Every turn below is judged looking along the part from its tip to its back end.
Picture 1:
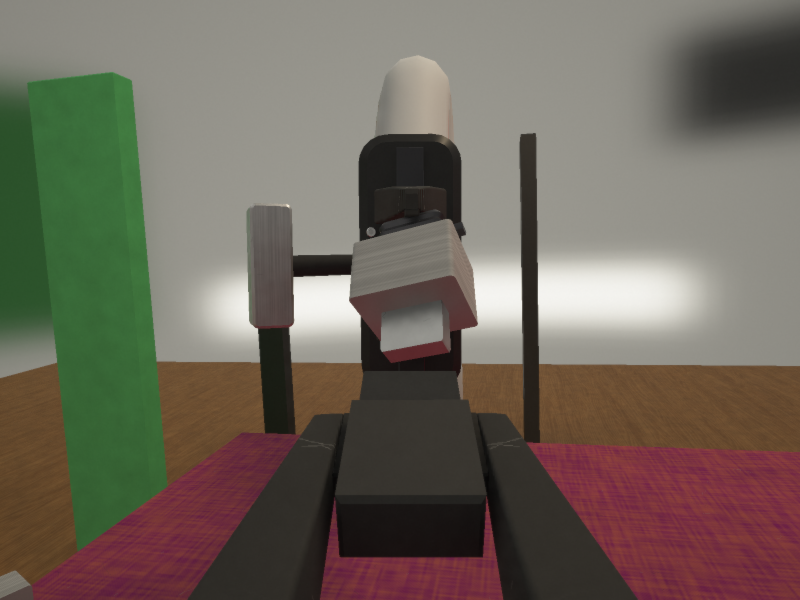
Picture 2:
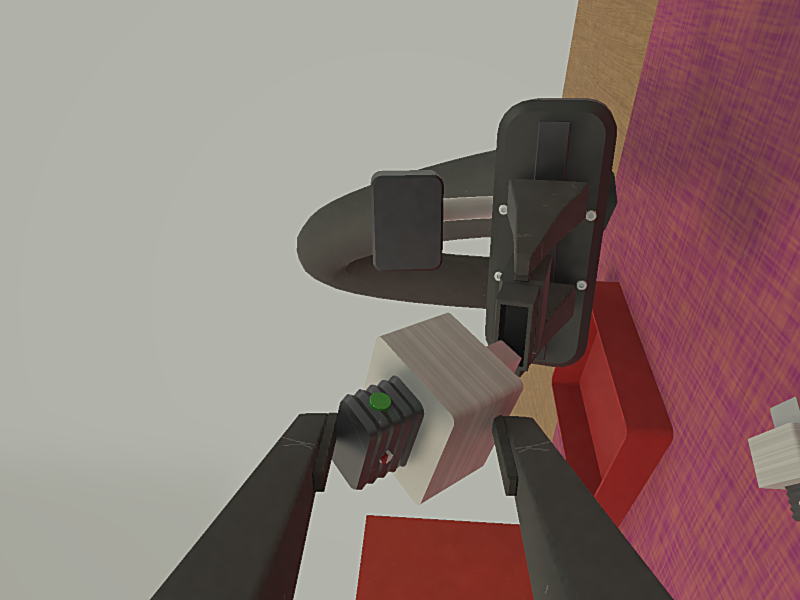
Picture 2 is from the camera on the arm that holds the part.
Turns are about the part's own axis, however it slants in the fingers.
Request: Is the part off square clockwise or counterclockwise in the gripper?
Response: Counterclockwise
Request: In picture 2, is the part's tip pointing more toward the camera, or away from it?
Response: Away
